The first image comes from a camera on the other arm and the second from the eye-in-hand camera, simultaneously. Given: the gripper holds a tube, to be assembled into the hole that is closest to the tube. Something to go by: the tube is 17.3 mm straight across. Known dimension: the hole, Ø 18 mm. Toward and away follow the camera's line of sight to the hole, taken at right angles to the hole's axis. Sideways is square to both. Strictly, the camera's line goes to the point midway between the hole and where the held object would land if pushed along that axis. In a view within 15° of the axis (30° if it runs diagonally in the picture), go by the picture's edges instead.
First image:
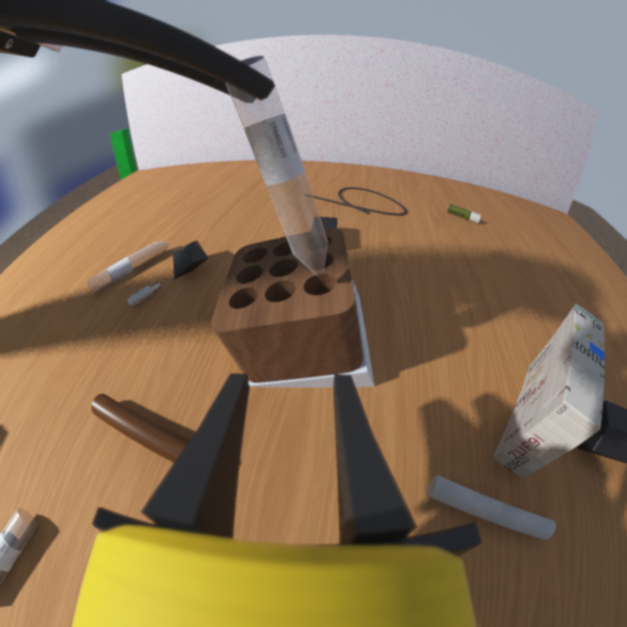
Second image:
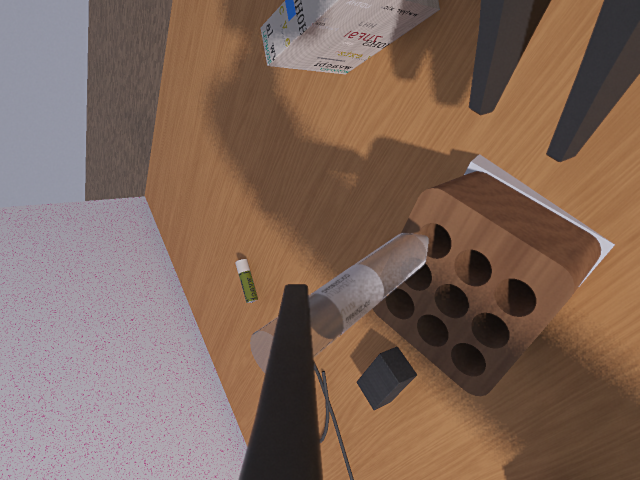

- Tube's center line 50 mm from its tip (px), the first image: (286, 179)
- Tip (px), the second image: (424, 239)

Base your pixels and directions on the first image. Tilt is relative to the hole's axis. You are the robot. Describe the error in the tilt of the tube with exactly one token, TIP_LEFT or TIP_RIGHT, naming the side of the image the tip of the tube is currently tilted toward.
TIP_RIGHT
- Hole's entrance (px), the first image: (319, 284)

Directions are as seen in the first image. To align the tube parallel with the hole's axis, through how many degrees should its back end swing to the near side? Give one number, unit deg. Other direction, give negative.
2.9
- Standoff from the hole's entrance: 0.97 cm

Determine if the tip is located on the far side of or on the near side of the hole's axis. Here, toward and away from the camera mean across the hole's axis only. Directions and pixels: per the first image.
Near side

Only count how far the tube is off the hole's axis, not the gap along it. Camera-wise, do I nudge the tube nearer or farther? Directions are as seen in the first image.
farther
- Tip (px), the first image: (319, 273)
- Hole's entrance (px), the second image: (434, 241)
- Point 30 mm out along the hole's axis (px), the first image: (307, 235)
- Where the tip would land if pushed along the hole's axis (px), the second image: (434, 233)

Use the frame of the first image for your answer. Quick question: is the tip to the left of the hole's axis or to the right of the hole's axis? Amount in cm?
Right, 0.11 cm
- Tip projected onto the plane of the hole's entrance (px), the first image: (322, 287)
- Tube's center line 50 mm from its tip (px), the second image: (366, 283)
